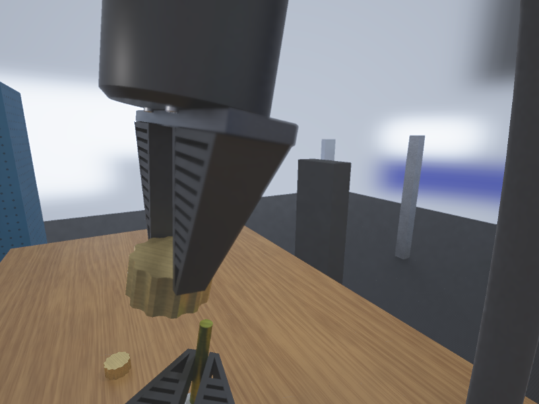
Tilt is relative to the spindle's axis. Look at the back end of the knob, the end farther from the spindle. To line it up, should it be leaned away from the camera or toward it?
Away
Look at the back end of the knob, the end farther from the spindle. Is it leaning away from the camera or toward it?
Toward it
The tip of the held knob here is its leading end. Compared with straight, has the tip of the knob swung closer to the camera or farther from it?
farther
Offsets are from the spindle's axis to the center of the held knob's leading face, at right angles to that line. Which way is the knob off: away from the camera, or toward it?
away
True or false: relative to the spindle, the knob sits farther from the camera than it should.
True
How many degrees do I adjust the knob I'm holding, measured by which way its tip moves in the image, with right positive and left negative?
3°
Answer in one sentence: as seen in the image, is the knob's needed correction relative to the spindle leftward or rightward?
Its needed correction is rightward.
